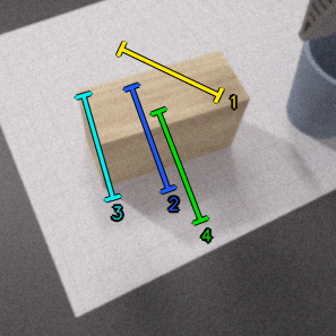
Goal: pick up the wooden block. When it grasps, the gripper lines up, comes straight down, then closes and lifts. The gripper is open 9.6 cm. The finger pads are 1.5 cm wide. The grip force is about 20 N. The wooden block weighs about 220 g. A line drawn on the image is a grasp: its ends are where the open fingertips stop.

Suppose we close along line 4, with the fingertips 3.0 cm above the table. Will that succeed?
No.
